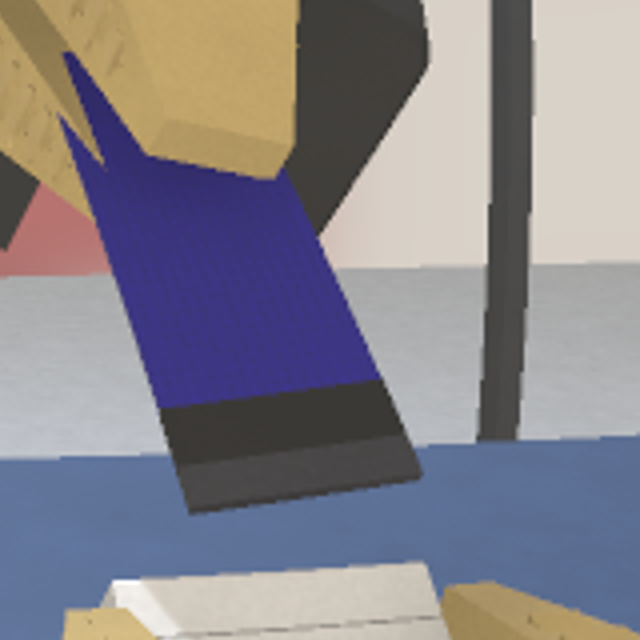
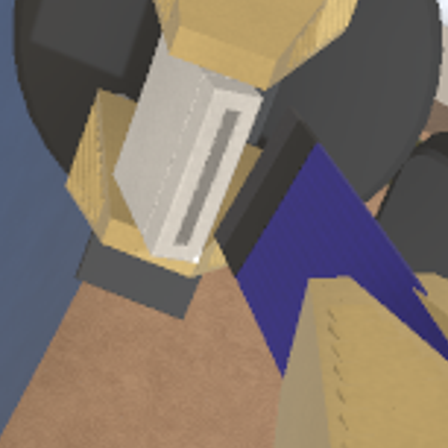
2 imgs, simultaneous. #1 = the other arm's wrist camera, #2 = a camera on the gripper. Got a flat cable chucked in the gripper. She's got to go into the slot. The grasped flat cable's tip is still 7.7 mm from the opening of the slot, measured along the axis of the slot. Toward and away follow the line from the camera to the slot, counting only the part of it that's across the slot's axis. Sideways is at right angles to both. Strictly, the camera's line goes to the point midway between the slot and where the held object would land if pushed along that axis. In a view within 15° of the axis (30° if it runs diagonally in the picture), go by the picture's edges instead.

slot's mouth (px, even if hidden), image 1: (258, 594)
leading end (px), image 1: (309, 493)
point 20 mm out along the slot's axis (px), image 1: (197, 388)
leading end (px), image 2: (253, 172)
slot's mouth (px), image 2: (207, 180)
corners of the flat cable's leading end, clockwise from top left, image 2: (288, 105), (295, 108), (220, 237), (213, 234)
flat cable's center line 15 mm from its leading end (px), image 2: (290, 234)
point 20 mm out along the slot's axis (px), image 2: (256, 262)
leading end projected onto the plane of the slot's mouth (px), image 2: (234, 144)
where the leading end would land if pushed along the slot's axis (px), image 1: (335, 576)
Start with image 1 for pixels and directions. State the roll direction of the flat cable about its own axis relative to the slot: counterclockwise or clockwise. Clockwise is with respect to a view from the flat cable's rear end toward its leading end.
clockwise
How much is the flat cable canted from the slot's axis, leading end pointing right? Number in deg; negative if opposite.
1
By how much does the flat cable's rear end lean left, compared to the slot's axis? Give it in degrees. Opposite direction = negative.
1
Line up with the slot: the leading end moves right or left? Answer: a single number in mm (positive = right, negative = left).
-6
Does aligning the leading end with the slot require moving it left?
yes
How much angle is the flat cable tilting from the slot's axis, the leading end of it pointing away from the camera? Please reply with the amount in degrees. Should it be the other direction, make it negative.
-2
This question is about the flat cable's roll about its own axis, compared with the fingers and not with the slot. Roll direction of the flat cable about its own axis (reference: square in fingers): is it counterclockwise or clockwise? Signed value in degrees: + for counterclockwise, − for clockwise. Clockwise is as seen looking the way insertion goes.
-21
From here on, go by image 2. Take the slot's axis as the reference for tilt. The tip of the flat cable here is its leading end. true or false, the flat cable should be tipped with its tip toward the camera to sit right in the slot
true
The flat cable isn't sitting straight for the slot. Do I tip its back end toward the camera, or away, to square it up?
Away
